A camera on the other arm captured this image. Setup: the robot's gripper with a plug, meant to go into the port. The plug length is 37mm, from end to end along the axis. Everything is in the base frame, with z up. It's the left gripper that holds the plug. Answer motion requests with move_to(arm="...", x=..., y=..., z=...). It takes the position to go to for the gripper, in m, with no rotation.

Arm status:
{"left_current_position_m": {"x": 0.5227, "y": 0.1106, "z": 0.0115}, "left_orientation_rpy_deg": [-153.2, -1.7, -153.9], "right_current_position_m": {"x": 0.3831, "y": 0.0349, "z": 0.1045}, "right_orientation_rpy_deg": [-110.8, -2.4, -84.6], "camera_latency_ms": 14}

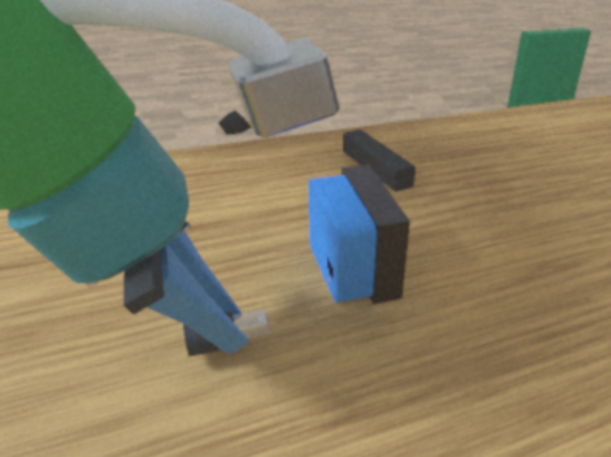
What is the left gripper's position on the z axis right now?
0.0115 m

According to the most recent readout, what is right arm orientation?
[-110.8, -2.4, -84.6]

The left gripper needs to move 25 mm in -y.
move_to(arm="left", x=0.5227, y=0.0856, z=0.0115)
